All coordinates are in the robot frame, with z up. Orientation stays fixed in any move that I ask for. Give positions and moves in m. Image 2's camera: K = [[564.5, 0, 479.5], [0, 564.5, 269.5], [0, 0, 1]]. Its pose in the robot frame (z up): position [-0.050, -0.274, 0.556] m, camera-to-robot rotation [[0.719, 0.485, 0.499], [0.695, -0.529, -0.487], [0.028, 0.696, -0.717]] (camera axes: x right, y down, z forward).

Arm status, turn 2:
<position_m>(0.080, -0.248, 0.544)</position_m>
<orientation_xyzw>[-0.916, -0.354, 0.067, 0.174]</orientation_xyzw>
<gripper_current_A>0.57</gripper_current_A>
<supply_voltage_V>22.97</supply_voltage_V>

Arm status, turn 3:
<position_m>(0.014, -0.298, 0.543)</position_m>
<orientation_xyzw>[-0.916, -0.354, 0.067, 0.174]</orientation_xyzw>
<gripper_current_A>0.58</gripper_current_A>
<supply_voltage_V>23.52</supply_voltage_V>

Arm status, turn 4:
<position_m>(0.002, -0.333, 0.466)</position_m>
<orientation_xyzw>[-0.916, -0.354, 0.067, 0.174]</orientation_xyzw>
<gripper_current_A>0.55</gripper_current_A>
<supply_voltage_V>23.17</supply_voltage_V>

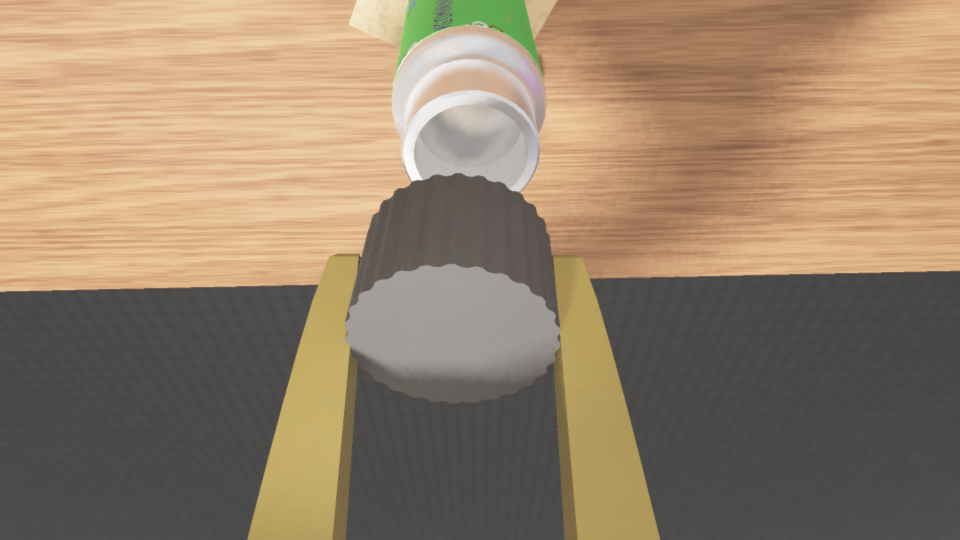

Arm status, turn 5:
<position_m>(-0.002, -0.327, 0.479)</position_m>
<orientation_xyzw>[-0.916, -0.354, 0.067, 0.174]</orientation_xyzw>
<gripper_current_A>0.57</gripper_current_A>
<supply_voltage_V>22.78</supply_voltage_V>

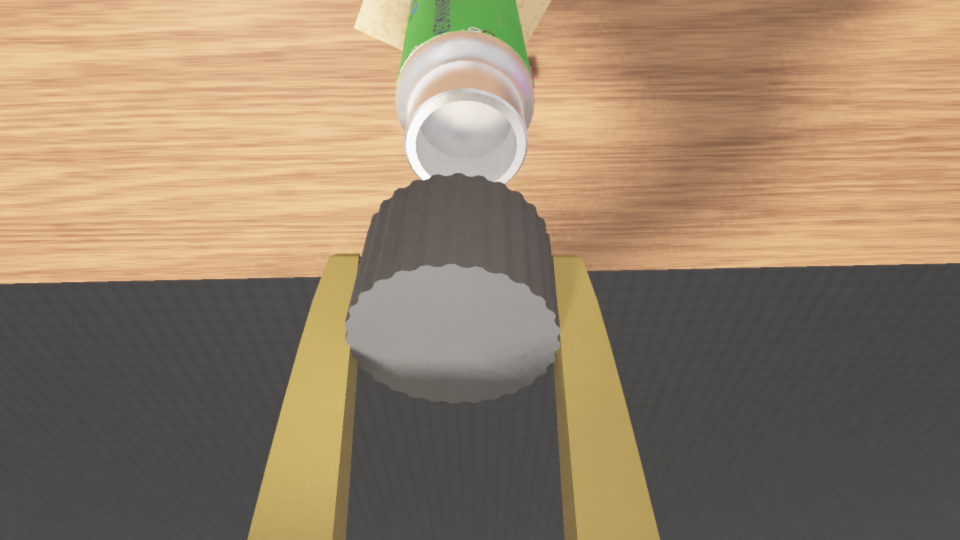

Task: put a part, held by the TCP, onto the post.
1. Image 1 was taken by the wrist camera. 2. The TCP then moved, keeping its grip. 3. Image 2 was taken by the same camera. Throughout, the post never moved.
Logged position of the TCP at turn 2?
(0.080, -0.248, 0.544)
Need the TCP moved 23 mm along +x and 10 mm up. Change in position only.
(0.023, 0.000, 0.010)
